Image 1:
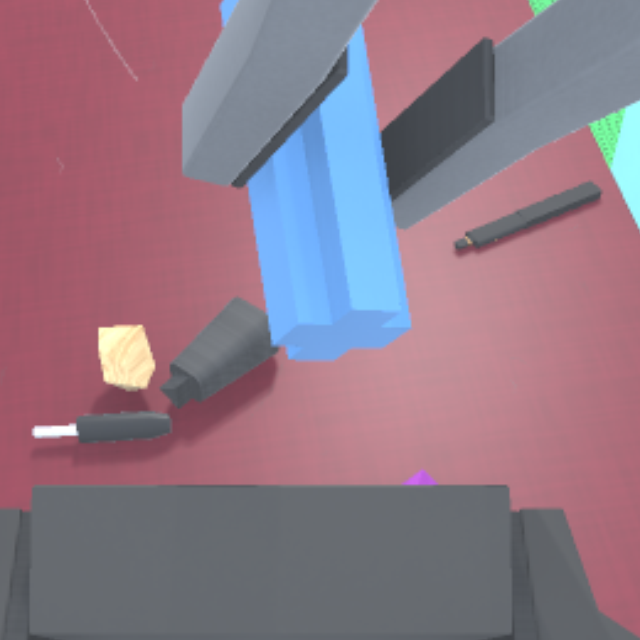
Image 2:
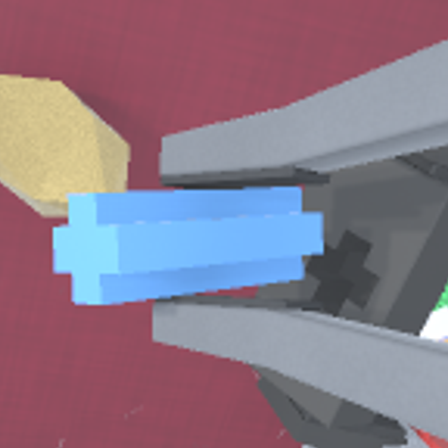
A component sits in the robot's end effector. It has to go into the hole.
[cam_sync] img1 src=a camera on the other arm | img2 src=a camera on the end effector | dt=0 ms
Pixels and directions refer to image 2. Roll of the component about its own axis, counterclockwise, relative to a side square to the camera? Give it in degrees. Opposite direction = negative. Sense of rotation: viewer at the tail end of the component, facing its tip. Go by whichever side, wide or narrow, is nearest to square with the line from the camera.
-3
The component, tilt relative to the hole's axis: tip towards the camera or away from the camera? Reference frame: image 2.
towards
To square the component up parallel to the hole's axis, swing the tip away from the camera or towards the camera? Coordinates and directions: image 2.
away
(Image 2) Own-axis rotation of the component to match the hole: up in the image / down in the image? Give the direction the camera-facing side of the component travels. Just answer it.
down
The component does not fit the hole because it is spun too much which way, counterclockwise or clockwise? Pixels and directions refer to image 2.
counterclockwise
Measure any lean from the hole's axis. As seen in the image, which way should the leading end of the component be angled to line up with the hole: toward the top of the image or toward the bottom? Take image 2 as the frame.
bottom
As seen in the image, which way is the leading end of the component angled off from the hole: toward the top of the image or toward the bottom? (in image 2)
top
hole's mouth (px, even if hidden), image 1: (288, 505)
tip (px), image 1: (342, 336)
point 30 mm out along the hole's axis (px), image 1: (288, 260)
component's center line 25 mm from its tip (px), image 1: (311, 140)
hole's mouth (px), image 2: (340, 274)
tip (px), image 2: (286, 233)
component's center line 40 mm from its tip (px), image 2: (104, 248)
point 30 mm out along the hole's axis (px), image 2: (240, 265)
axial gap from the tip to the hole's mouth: 21 mm
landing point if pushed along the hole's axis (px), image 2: (353, 241)
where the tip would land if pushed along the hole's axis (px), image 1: (343, 506)
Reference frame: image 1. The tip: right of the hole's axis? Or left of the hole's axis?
right
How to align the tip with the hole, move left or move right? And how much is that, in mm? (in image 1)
left, 7 mm
